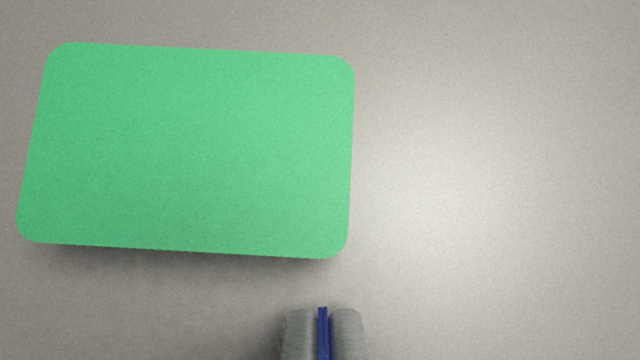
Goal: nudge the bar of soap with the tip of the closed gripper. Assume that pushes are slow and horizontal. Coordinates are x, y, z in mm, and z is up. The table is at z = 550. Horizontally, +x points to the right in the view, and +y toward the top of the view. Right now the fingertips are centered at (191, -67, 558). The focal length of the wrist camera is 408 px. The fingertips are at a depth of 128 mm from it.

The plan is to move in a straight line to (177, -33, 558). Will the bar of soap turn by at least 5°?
Yes
